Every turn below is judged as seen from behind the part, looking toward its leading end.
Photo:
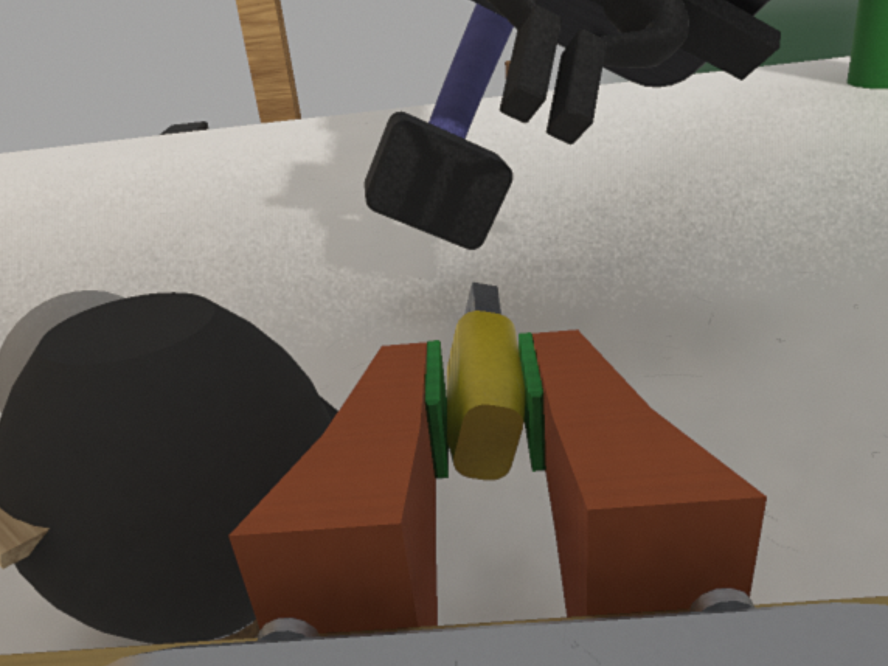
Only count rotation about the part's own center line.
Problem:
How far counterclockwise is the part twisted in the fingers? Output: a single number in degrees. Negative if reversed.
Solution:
-16
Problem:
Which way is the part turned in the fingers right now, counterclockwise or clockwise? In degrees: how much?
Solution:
clockwise, 16°
